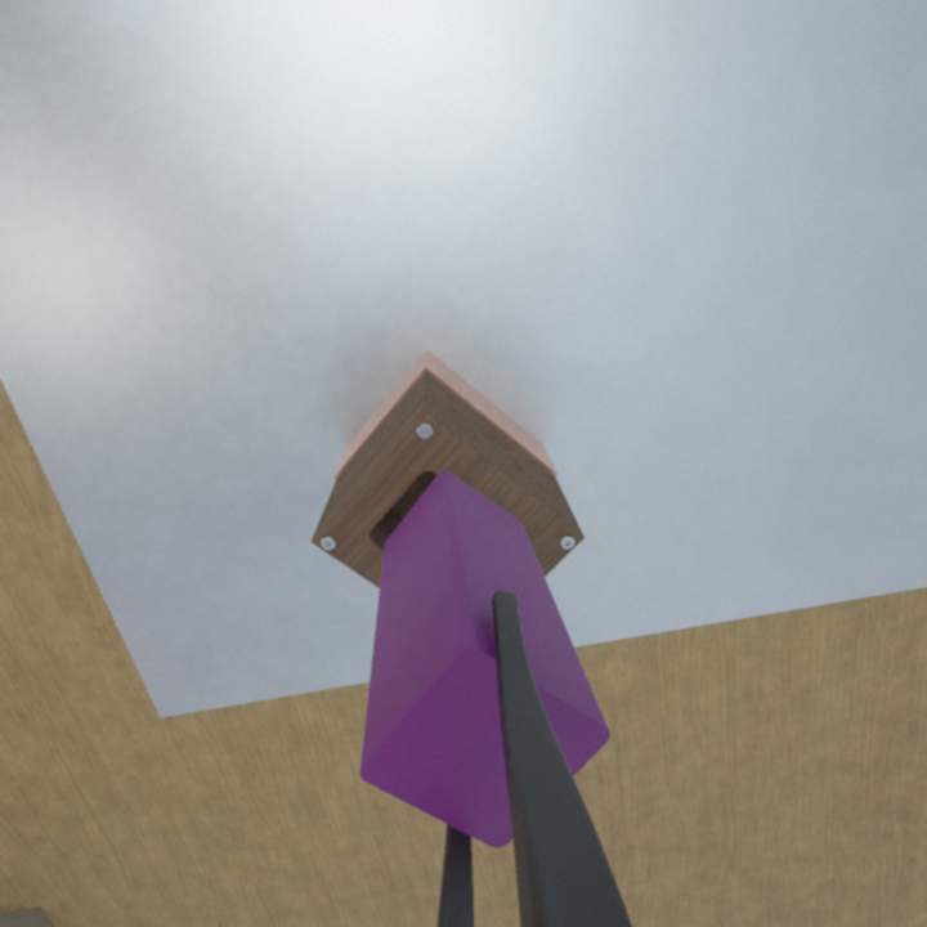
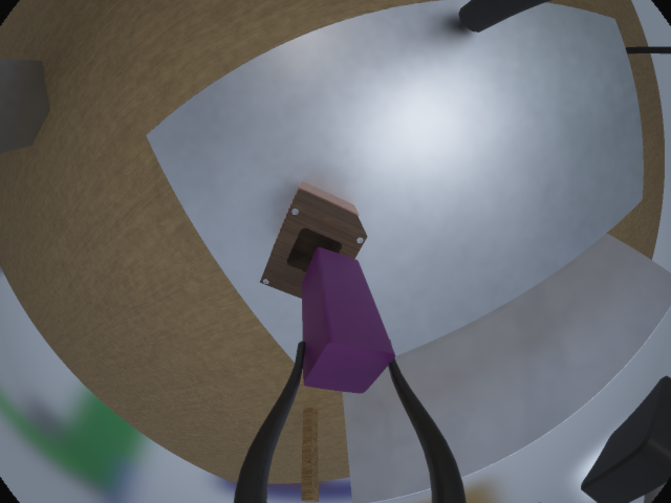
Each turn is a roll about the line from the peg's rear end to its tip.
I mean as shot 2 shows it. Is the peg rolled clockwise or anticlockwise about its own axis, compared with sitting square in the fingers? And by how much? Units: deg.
clockwise, 26°
